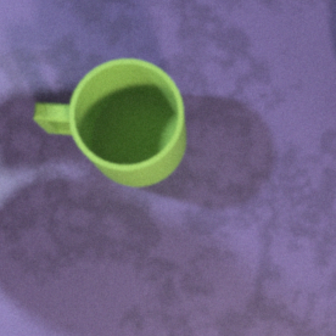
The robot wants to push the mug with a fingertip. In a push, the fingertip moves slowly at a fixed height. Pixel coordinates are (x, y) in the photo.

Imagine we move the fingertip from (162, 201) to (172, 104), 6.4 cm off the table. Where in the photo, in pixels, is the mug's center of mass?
(125, 128)

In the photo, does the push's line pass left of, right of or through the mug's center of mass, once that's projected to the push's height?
Right of it

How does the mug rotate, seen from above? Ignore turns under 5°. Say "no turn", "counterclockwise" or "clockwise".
counterclockwise
